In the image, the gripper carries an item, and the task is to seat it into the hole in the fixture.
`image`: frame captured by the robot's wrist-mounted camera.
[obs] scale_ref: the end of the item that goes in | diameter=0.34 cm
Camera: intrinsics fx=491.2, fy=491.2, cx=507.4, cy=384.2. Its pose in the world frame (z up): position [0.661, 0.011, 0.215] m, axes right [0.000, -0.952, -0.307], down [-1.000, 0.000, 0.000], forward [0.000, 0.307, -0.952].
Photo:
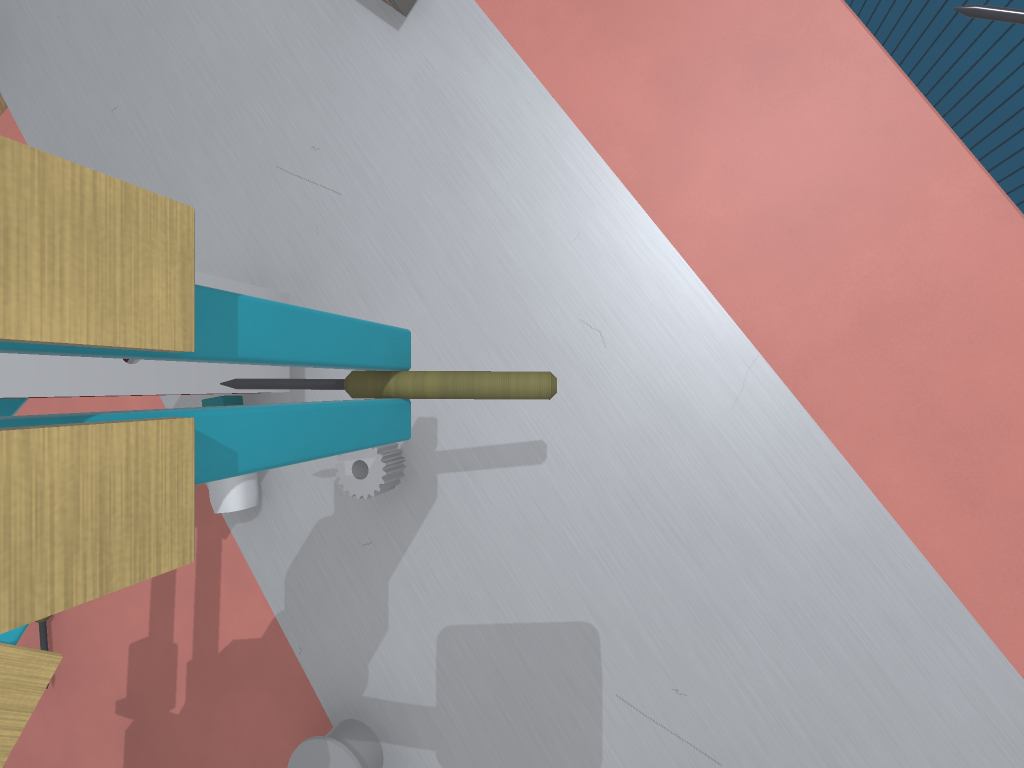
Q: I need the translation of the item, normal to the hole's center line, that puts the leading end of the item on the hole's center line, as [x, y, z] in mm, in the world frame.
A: [9.4, 0.0, 7.3]

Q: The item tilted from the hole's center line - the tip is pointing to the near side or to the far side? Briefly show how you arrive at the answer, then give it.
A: If it were straight, the item would be seen about 42° from end-on
It's seen about 58° from end-on
Its tail end leans 58 - 42 = 16° to the far side, so its tip points to the near side
Final answer: Near side

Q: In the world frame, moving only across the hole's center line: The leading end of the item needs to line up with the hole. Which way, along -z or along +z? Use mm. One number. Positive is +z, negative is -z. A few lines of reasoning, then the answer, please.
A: Move toward the bottom of the picture ≈ -9.7 mm, along [-1.00, 0.00, -0.04]
Move to the far side ≈ -6.9 mm, along [0.04, 0.00, -1.00]
z: -9.7 × -0.04 + -6.9 × -1.0 = 7.3 mm
Final answer: 7.3

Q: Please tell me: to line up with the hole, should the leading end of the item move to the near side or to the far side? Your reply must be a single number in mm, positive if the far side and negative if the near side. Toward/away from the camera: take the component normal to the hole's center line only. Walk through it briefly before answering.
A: Tip at (220, 383), hole at (131, 354)
Gap along the axis ≈ 28.2 mm
Pushed straight in, it lands at (154, 383)
Its miss has a component of 21.7 px to the far side
Scale that way ≈ 3.13 px/mm
Offset = 21.7 / 3.13 = 6.9 mm
Final answer: -6.9

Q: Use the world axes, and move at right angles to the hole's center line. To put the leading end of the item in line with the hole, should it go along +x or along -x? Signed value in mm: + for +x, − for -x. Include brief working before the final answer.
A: Move toward the bottom of the picture ≈ -9.7 mm, along [-1.00, 0.00, -0.04]
Move to the far side ≈ -6.9 mm, along [0.04, 0.00, -1.00]
x: -9.7 × -1.0 + -6.9 × 0.04 = 9.4 mm
Final answer: 9.4

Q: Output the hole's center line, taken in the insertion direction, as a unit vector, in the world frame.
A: [0.00, 1.00, 0.00]
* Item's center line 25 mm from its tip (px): (299, 384)
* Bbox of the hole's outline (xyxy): [121, 344, 141, 364]
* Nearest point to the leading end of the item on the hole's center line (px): (199, 352)
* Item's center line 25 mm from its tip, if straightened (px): (285, 383)
